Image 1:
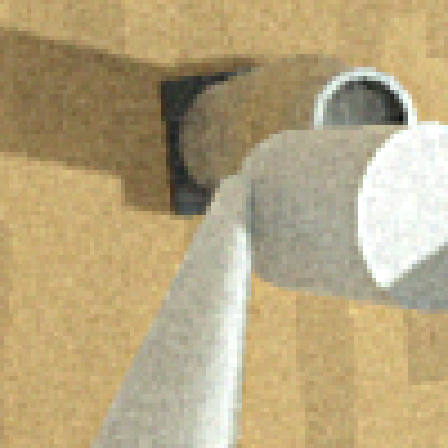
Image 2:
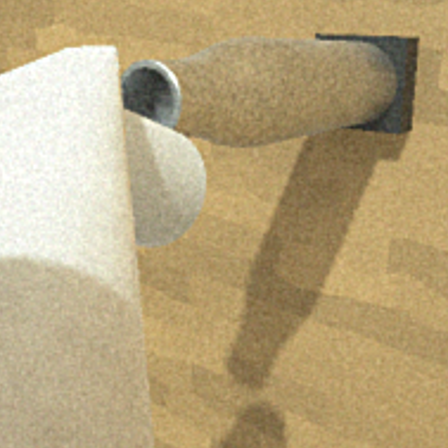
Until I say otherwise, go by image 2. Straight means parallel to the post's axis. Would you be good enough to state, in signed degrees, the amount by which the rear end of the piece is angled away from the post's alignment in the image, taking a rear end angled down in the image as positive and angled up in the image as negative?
-17°
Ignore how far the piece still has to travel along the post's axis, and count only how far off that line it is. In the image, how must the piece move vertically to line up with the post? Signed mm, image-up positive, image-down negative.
+15.1 mm
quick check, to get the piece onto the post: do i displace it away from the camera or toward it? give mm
away from the camera, 5.9 mm
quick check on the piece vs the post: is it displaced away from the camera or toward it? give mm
toward the camera, 5.9 mm
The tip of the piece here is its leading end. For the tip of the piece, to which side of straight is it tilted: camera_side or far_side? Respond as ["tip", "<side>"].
["tip", "far_side"]
